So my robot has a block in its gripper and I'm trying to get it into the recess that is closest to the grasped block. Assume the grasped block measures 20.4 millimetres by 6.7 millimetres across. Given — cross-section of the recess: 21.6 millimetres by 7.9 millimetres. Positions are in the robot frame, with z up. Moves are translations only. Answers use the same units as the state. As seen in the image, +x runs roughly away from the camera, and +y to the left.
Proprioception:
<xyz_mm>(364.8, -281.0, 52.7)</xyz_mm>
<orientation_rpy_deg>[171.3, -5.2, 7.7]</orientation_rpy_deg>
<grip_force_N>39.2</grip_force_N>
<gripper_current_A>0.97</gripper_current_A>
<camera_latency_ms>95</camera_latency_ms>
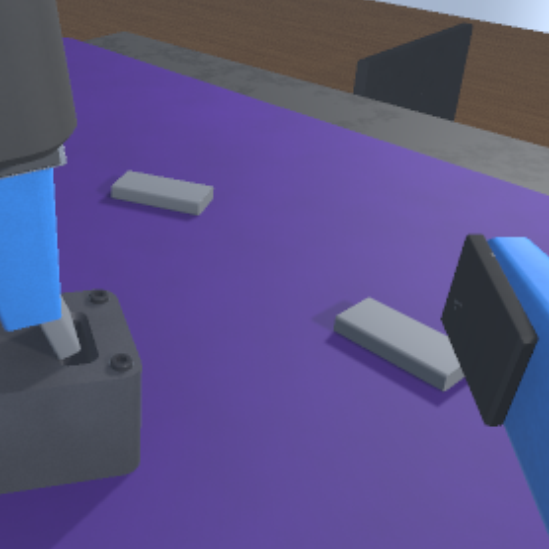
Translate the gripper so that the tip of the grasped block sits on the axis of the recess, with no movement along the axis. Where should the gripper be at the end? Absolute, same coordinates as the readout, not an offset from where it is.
(365.1, -283.3, 52.7)
